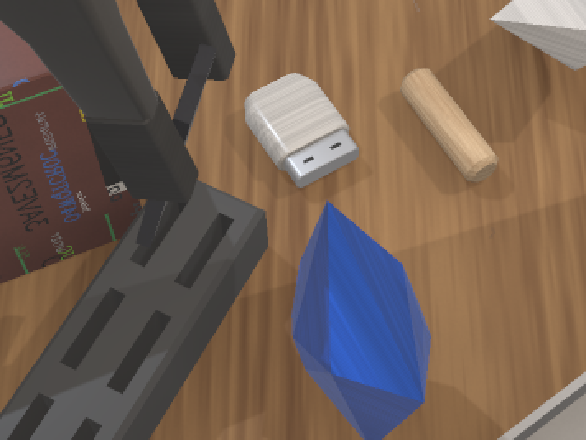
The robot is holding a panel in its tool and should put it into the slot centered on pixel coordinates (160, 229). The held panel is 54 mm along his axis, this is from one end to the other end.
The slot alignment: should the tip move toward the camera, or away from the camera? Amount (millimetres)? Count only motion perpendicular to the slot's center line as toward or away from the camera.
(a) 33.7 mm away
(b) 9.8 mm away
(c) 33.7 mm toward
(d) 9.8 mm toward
b
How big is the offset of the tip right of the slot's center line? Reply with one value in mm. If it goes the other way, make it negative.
0.1
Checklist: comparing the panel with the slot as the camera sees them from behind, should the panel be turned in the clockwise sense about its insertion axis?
Yes
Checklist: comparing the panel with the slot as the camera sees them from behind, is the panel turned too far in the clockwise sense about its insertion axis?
No
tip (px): [155, 209]
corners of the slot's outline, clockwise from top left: [175, 192], [190, 199], [144, 267], [129, 260]
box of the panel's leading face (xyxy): [135, 171, 175, 248]
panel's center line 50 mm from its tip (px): [192, 92]
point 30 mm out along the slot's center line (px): [146, 174]
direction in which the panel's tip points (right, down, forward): [-0.29, 0.55, 0.79]
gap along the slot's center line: 27.7 mm
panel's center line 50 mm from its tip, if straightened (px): [128, 100]
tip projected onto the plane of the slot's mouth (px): [167, 257]
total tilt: 17°
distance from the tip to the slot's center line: 9.8 mm
